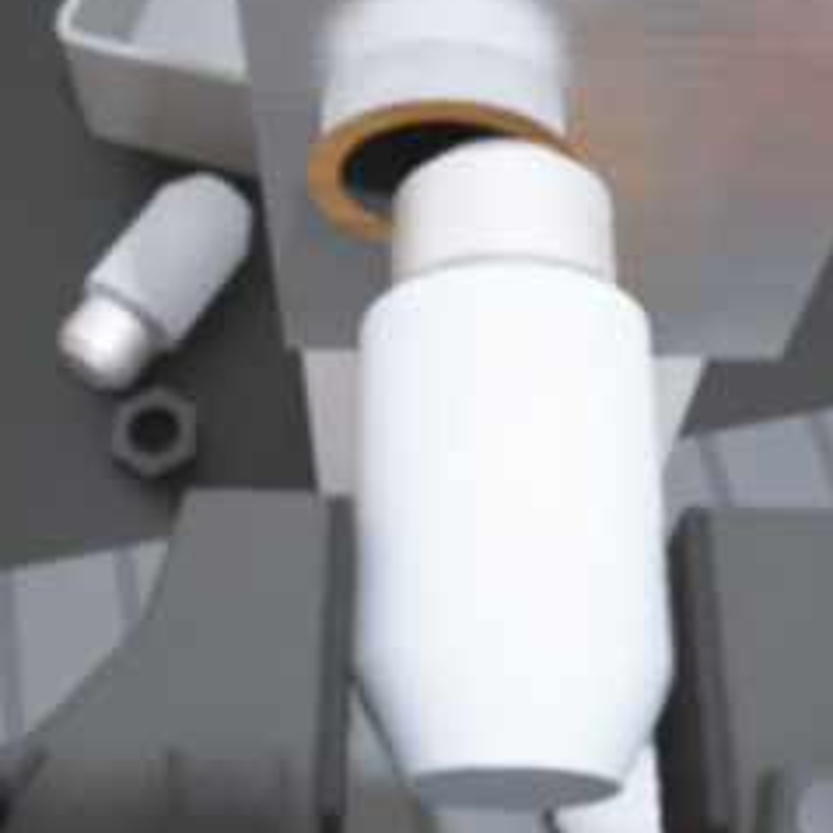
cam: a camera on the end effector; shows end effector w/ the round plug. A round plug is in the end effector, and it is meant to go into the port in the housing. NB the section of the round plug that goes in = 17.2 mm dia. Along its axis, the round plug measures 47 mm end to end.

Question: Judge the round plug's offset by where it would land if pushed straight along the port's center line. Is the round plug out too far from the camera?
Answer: No

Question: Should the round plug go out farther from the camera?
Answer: Yes

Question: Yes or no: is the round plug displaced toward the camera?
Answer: Yes

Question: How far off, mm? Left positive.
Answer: -4.9 mm

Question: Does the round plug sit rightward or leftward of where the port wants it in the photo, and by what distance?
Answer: Rightward, 4.9 mm
